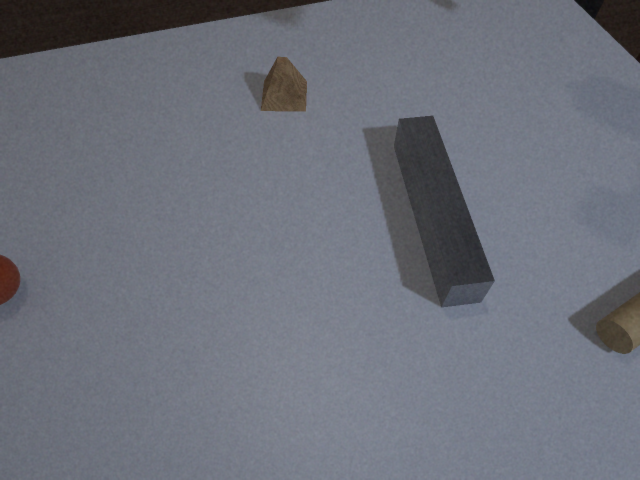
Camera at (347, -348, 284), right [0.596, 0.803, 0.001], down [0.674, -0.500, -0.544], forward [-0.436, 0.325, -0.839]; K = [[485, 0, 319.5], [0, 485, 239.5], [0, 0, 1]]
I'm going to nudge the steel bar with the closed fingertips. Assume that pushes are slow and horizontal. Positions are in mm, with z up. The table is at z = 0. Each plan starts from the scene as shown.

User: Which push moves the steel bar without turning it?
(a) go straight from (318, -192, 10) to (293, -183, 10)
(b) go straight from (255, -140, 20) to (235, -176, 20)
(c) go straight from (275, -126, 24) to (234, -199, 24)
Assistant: (a)

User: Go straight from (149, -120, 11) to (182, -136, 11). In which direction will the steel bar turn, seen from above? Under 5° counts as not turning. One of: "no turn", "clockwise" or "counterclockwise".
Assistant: no turn

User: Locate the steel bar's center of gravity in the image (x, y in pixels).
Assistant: (436, 203)

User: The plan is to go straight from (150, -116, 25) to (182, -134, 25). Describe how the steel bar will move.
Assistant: It slides along with almost no turn.

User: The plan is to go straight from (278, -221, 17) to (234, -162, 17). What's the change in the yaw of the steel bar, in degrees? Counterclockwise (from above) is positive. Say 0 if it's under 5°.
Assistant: 16

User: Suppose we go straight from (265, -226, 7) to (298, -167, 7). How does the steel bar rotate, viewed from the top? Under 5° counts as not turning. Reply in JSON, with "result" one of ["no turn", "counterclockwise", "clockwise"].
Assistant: {"result": "counterclockwise"}
